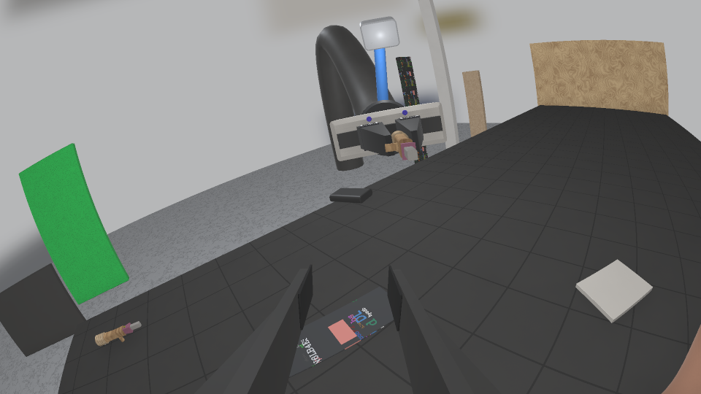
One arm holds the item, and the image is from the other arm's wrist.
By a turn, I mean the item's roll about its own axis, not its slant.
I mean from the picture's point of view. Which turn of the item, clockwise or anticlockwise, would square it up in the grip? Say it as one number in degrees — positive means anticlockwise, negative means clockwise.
3
